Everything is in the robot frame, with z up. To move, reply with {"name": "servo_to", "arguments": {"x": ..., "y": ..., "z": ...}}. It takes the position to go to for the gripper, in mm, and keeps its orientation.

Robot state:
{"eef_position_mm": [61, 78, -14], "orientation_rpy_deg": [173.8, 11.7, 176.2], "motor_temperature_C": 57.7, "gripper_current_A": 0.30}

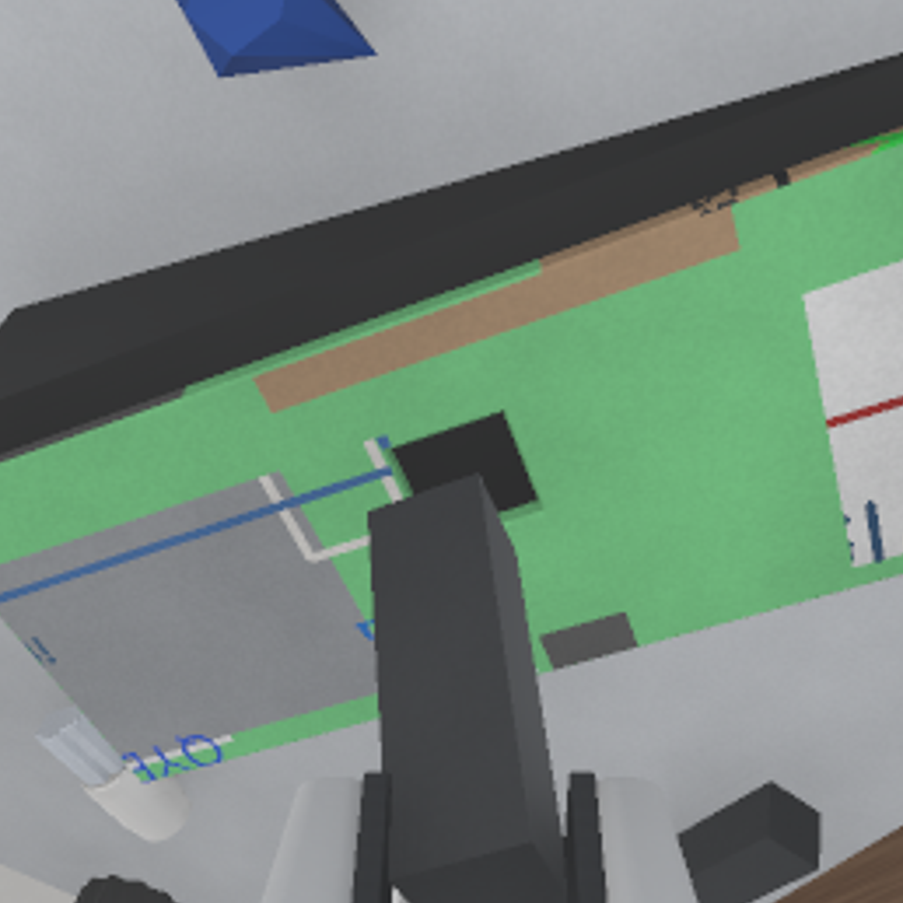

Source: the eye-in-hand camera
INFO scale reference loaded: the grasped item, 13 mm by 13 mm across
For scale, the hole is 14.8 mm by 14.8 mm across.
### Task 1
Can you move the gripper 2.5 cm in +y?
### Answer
{"name": "servo_to", "arguments": {"x": 61, "y": 103, "z": -14}}
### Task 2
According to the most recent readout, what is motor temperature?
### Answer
57.7 C
